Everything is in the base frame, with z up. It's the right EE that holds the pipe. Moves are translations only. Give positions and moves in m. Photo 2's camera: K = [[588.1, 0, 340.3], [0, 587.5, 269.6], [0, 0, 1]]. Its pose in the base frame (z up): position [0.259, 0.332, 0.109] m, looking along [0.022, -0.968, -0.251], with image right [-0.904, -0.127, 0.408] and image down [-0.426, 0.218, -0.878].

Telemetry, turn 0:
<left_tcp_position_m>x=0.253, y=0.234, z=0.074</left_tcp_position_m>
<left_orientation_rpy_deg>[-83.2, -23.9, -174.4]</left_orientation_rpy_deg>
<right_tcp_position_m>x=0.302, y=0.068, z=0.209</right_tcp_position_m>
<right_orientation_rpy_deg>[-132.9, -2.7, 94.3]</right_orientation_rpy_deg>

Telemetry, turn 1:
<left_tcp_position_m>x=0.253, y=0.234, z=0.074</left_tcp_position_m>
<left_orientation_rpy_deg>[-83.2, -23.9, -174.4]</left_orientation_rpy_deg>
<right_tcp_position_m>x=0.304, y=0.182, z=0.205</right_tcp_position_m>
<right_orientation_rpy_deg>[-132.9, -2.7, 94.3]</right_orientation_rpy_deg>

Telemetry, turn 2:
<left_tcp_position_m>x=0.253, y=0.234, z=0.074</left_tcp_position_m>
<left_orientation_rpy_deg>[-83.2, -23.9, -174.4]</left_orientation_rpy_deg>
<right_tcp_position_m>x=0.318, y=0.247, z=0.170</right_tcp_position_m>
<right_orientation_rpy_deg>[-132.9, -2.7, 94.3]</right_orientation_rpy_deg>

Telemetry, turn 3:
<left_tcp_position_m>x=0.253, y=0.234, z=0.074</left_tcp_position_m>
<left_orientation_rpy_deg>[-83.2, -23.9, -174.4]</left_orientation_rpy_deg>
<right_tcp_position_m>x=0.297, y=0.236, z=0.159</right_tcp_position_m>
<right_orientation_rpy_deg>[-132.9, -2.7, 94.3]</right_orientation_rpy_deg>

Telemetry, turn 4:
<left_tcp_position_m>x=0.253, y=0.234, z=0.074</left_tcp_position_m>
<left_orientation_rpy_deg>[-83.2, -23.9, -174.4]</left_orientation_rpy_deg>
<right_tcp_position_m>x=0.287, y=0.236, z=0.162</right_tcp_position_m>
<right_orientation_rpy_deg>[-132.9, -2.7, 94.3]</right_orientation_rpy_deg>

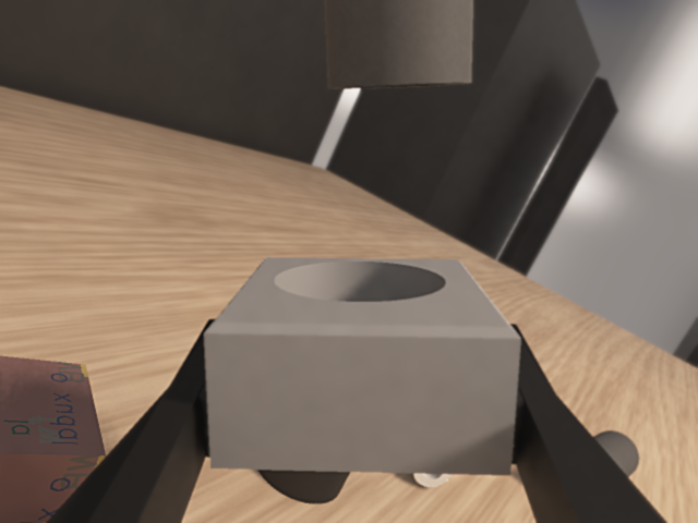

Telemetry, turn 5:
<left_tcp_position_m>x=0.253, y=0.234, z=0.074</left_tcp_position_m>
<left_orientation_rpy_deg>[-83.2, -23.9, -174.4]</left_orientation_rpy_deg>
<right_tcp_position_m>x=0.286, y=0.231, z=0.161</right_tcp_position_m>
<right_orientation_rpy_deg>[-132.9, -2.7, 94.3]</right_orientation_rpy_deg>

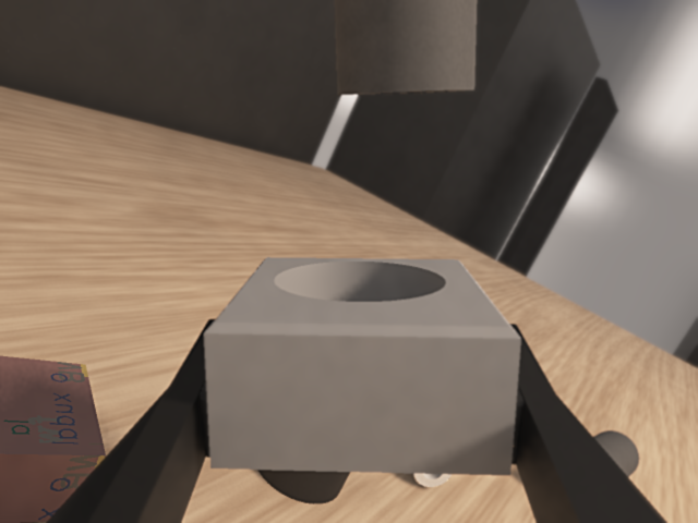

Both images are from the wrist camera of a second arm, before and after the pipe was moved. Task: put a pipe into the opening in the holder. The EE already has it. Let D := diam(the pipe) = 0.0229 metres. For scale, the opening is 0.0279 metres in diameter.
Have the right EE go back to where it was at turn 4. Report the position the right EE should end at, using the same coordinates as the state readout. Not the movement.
x=0.287, y=0.236, z=0.162

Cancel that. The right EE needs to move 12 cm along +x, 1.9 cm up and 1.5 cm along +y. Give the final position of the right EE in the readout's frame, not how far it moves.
x=0.406, y=0.246, z=0.180

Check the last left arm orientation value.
[-83.2, -23.9, -174.4]
